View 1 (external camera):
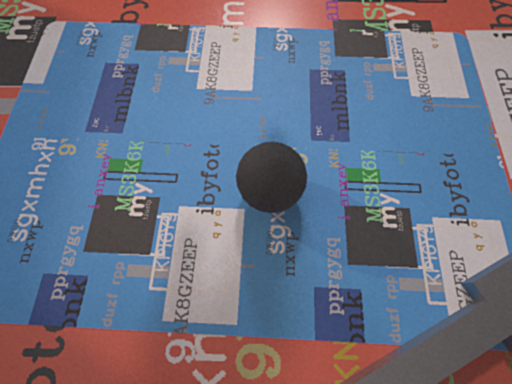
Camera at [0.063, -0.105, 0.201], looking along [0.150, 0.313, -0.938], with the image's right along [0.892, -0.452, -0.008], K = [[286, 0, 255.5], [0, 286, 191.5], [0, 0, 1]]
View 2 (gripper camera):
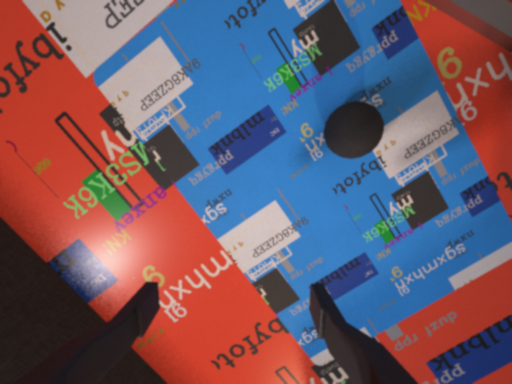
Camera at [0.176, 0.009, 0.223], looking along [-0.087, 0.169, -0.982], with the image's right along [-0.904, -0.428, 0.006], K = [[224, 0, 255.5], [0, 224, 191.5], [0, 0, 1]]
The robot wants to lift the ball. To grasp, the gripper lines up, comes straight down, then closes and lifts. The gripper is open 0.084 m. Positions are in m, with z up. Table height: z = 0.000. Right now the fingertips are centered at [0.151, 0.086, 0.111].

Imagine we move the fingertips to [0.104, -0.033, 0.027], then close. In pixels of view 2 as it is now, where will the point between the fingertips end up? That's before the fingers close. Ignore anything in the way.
[351, 140]

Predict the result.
It's held firmly, and lifts cleanly.

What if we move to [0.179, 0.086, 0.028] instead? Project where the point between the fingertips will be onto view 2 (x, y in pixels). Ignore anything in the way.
[214, 225]

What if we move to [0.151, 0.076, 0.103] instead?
[243, 272]

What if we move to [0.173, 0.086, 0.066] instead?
[213, 246]

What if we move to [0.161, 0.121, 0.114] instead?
[193, 342]
